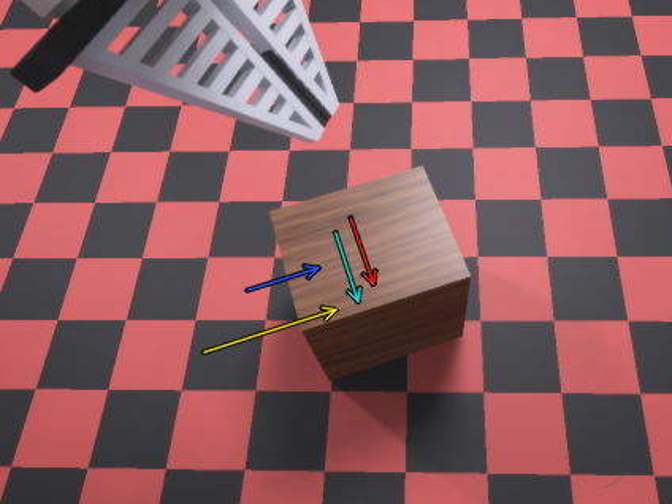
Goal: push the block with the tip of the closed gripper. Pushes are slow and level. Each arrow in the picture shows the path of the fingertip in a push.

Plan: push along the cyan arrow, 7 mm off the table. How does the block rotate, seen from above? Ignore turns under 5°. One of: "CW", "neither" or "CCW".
CCW
